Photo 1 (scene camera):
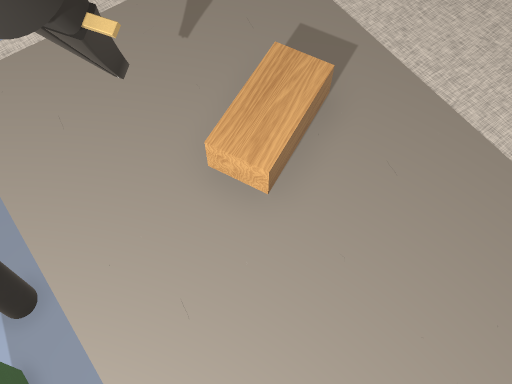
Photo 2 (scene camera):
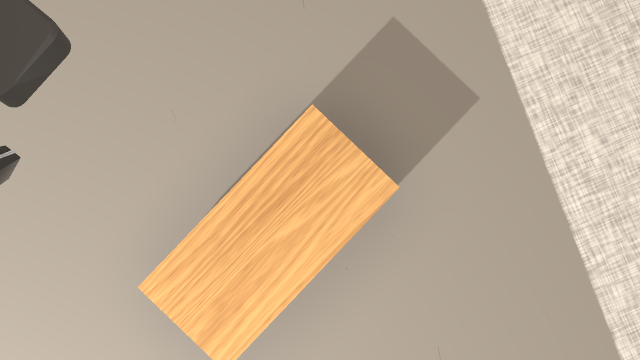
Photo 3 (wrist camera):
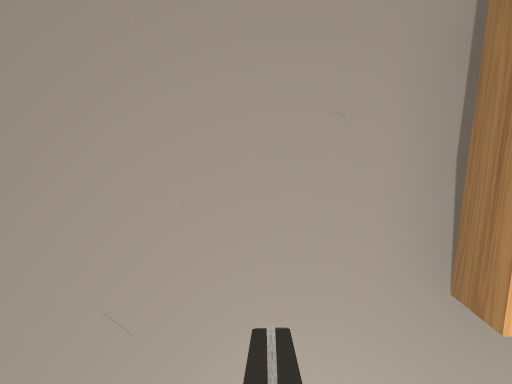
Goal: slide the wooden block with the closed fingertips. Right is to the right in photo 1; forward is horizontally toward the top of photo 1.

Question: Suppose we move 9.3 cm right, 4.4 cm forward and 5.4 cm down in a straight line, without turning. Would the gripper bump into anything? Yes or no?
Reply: No
